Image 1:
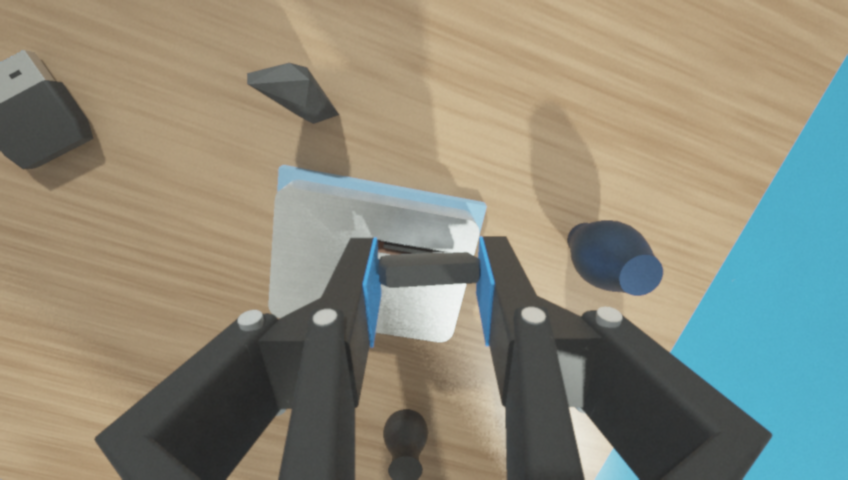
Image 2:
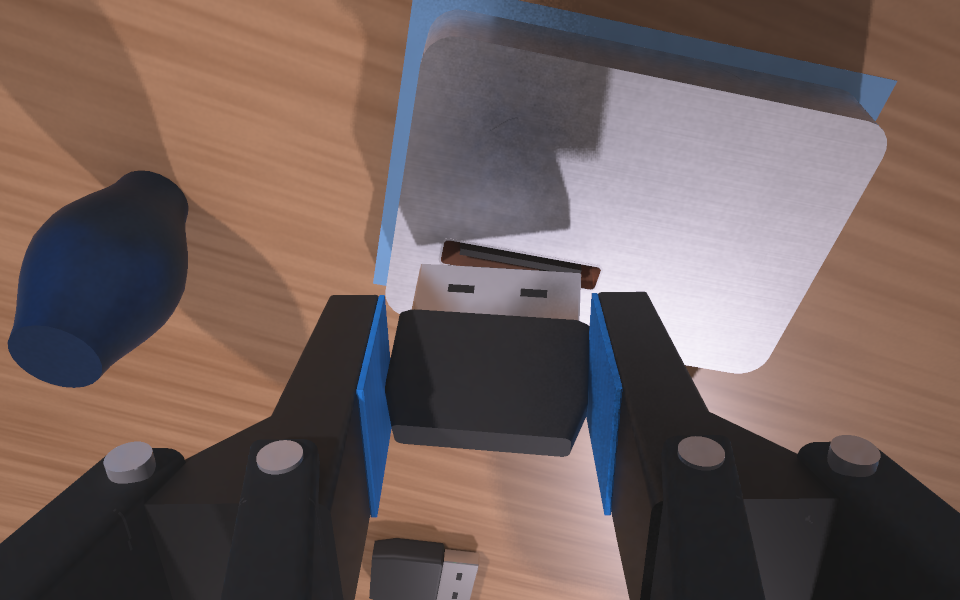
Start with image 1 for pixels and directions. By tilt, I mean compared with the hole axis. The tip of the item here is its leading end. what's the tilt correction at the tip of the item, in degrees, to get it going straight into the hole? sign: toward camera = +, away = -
+16°

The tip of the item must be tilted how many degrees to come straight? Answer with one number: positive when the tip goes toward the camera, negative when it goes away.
+16°

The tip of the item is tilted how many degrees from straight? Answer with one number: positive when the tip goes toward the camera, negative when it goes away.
-16°

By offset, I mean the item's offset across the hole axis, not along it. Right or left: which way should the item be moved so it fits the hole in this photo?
left

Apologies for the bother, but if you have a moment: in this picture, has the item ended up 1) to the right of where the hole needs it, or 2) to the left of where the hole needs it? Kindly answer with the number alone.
1

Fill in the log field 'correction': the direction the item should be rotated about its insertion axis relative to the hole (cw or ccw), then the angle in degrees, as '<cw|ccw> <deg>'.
cw 12

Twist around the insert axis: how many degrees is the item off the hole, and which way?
12°, counterclockwise

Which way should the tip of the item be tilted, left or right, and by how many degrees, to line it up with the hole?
Right, 5 degrees

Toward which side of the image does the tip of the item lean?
Left

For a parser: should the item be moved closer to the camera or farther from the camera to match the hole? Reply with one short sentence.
It should be moved closer to the camera.

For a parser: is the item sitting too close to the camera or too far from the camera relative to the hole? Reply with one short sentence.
It is too far from the camera.
